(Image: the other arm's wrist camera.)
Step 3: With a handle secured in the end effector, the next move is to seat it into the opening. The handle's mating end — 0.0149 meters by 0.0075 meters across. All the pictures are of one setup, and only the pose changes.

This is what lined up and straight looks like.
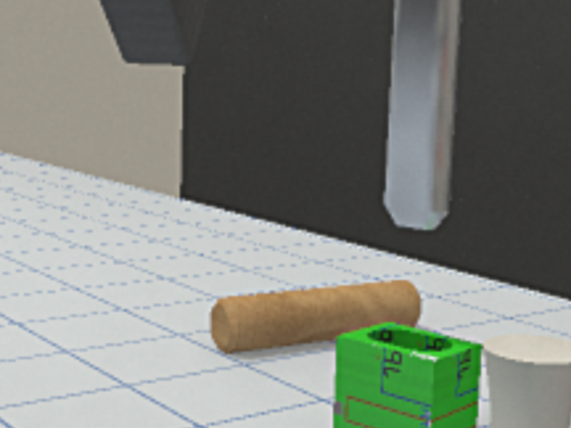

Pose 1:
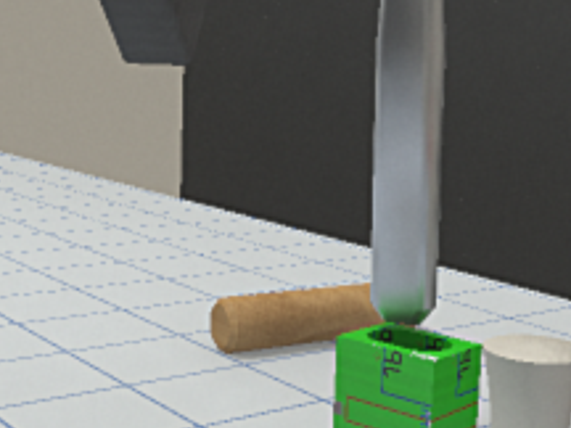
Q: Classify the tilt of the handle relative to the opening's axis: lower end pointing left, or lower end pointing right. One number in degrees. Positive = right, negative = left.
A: 1
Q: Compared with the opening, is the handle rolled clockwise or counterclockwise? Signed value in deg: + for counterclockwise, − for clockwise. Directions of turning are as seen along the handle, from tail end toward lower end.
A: 16
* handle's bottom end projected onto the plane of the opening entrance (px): x=402, y=330

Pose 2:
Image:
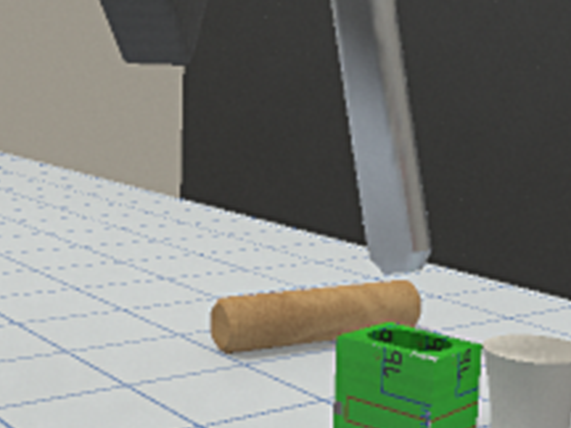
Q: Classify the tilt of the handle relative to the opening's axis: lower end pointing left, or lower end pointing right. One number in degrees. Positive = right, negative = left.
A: 11
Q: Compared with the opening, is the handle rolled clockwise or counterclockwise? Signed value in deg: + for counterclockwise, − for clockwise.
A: -1
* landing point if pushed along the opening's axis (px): x=399, y=339

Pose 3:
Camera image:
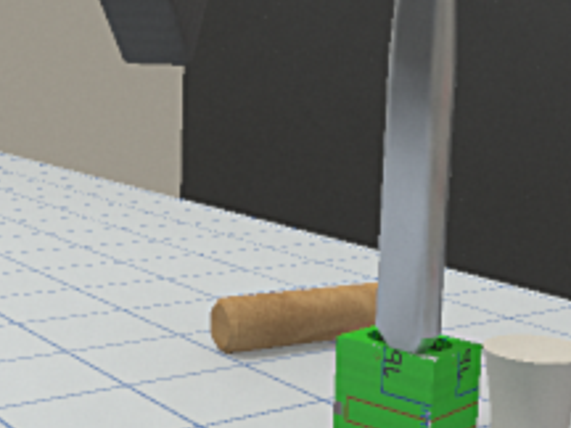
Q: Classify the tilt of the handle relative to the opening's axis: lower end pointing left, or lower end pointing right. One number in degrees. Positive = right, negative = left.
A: 0
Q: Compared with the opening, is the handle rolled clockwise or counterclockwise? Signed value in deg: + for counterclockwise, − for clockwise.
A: -1
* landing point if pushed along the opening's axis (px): x=406, y=348

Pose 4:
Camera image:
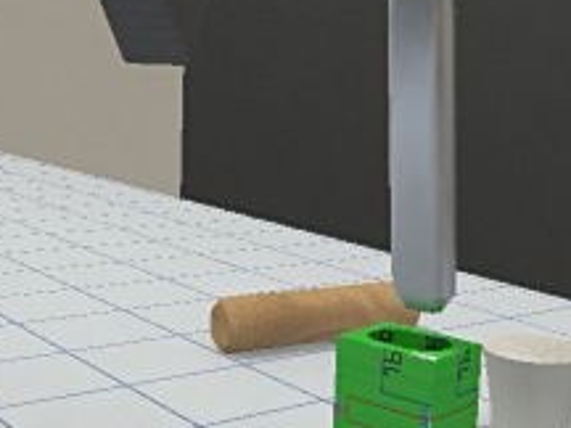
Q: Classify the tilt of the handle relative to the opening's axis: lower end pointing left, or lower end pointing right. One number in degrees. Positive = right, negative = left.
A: 4
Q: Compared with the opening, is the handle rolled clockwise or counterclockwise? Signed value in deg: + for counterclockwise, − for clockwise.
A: -2
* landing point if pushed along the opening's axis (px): x=422, y=342

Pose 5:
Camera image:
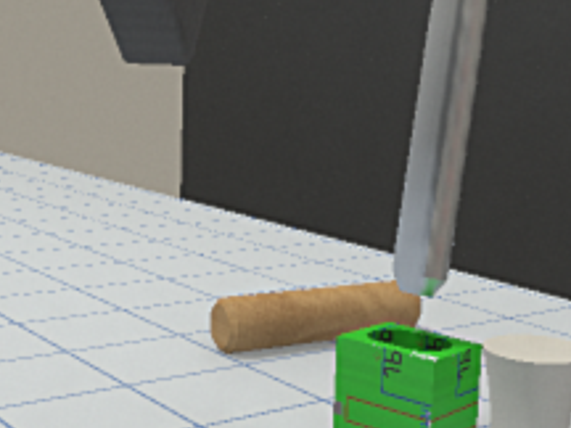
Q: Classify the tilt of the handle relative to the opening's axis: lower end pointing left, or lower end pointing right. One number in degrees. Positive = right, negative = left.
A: -5
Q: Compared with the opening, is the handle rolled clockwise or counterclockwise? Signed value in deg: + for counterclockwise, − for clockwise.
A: -19
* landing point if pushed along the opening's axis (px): x=414, y=338

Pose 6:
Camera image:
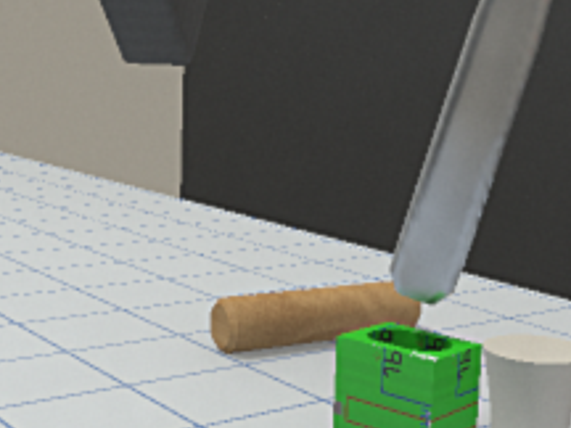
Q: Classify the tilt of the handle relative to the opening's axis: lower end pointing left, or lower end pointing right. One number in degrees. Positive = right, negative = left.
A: -15
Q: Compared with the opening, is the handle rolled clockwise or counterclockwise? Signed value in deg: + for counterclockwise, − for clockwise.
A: 28
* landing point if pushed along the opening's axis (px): x=413, y=335
